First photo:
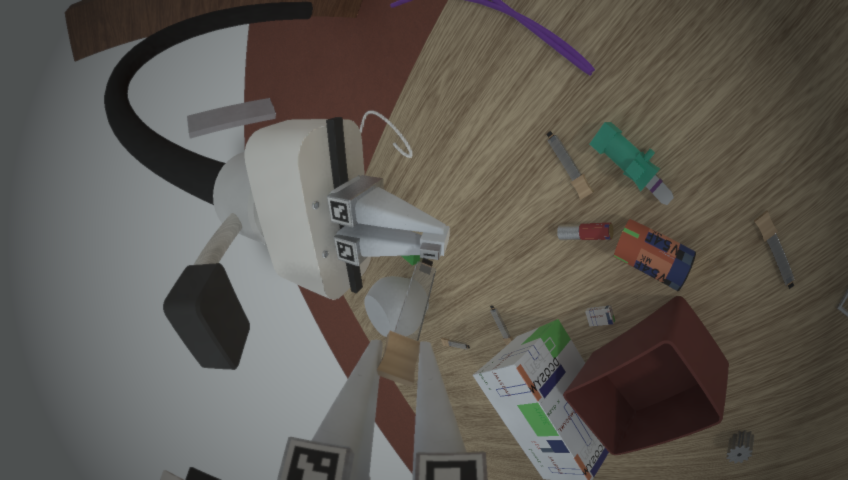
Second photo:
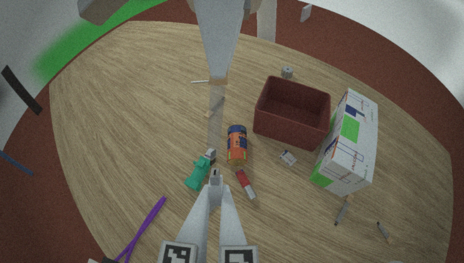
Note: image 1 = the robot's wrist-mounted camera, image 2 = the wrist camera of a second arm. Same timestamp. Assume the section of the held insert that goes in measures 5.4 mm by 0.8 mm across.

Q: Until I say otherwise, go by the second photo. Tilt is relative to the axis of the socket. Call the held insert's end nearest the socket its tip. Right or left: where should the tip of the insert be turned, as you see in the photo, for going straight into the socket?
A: right
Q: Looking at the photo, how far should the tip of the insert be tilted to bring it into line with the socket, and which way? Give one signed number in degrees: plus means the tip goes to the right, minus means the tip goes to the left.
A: 6°
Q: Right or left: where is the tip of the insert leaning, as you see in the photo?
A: left
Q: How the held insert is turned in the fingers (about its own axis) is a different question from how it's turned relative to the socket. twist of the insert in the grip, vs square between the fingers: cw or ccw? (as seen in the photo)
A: cw
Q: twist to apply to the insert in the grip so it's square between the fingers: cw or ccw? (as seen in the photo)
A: ccw
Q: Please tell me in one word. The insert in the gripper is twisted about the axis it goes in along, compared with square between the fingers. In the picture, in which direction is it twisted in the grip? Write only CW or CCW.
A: CW
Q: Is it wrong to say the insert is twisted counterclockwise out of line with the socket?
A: Yes
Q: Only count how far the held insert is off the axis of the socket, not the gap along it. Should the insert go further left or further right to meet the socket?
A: right
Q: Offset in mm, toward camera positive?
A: -0.8 mm
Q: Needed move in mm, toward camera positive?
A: 0.8 mm
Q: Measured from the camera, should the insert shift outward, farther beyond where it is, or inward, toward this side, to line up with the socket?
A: Inward
